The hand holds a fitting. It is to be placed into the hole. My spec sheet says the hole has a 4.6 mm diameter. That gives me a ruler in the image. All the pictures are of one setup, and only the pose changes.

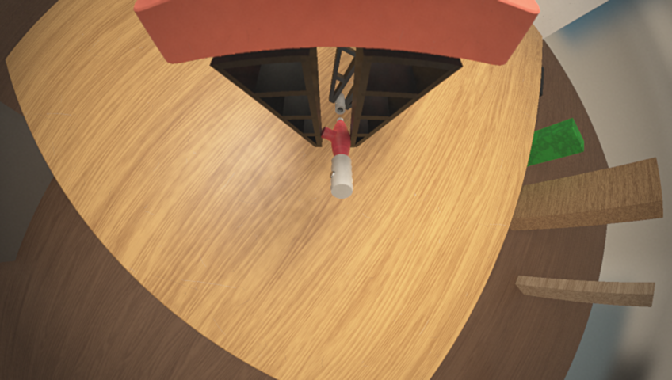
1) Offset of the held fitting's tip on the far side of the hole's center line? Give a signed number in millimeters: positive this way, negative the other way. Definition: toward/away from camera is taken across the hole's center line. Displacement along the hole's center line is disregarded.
-0.1

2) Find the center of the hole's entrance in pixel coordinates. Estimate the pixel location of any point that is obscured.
(340, 110)

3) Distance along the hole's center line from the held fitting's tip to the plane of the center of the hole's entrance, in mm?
14.9 mm

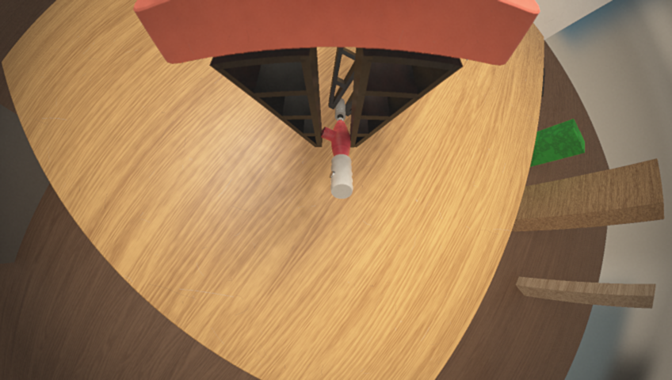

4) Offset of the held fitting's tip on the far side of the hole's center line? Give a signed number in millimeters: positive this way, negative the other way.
0.0

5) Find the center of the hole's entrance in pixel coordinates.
(340, 116)

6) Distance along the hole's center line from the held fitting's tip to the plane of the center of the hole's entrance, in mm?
4.6 mm

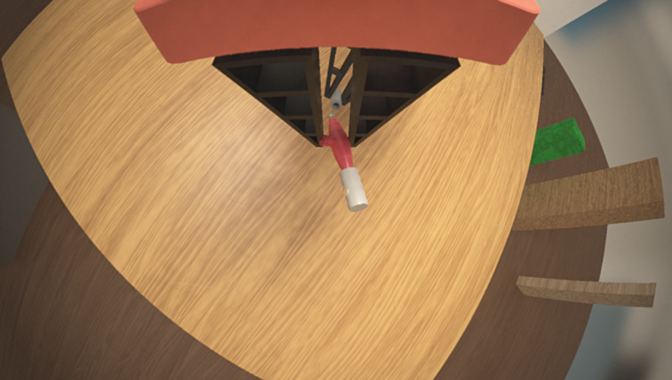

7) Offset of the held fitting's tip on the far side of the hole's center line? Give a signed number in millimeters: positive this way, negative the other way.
2.2

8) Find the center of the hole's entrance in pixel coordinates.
(336, 105)

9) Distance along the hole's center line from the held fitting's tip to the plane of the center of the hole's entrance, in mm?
10.6 mm
